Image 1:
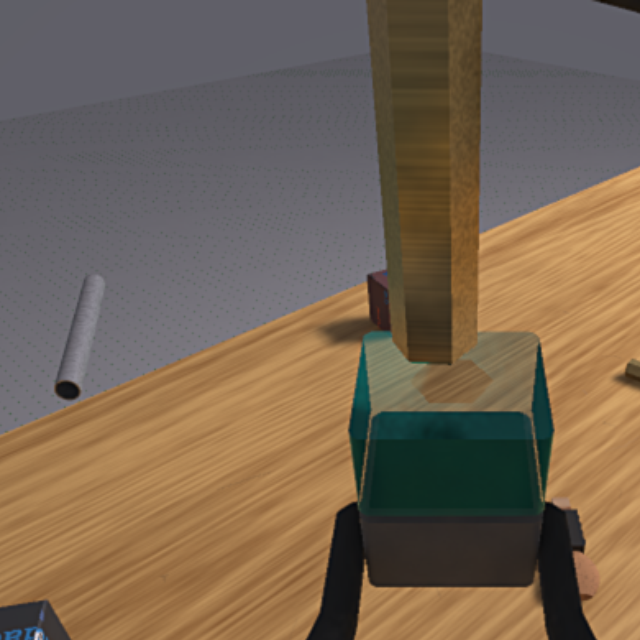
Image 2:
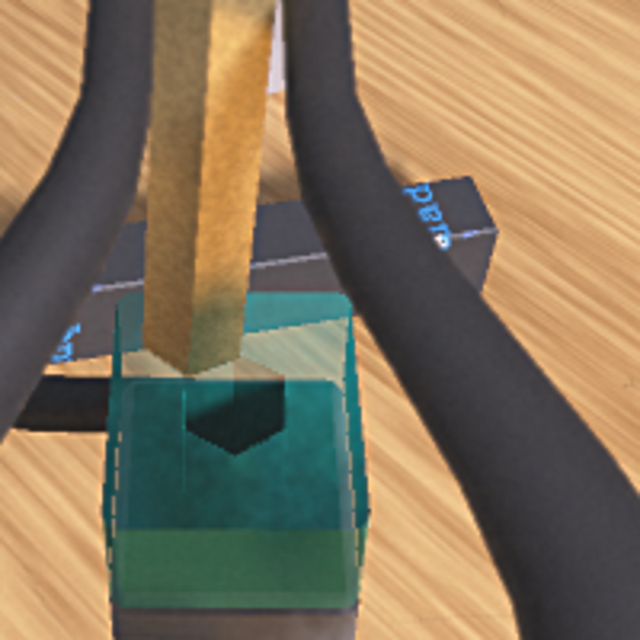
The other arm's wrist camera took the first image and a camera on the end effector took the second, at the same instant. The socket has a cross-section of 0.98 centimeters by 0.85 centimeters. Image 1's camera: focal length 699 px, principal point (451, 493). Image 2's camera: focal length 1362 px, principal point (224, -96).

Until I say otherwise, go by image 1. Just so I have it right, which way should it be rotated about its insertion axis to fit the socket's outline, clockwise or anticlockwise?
Anticlockwise
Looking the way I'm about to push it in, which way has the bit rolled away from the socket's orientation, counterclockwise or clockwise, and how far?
Clockwise, 5°.
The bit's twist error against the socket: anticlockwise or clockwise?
The twist error is clockwise.
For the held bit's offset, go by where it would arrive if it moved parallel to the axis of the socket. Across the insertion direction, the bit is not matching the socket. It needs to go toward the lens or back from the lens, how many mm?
Back from the lens, 3.3 mm.
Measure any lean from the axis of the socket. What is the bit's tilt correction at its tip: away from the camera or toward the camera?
The tip needs 3° away from the camera.
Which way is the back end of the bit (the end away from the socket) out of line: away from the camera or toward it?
Away from the camera
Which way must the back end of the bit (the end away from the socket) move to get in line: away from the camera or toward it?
Toward it
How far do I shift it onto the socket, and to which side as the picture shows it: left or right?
1.8 mm to the right
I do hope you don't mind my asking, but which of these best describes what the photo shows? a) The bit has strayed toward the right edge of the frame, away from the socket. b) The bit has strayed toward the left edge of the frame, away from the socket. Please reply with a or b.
b
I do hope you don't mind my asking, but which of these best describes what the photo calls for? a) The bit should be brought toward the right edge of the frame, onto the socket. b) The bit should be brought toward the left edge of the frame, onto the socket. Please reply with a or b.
a
